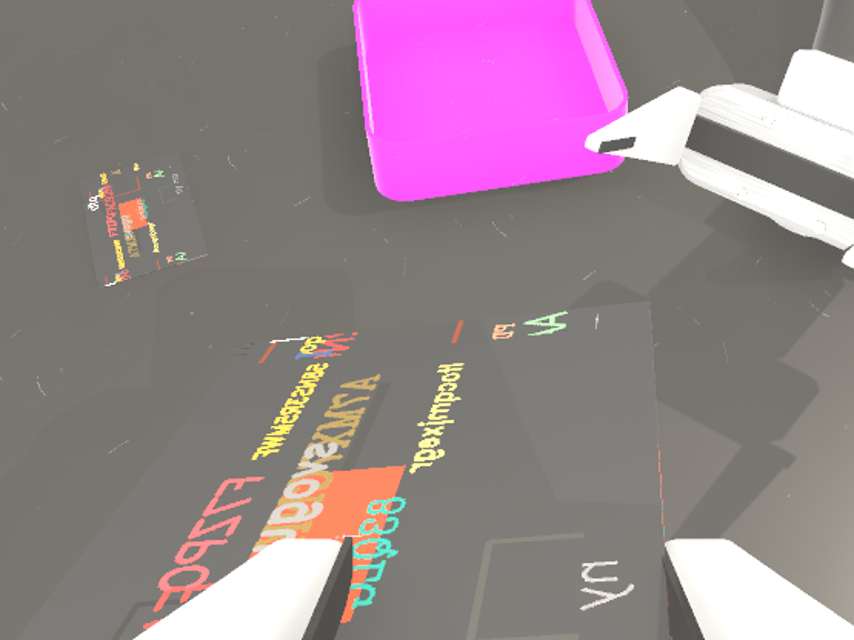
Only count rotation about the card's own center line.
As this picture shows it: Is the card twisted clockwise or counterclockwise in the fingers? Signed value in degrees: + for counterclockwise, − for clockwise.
9
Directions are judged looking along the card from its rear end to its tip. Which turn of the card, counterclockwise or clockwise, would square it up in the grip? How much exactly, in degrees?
clockwise, 9 degrees
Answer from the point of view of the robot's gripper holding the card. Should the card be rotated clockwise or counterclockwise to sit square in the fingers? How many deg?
clockwise, 9 degrees
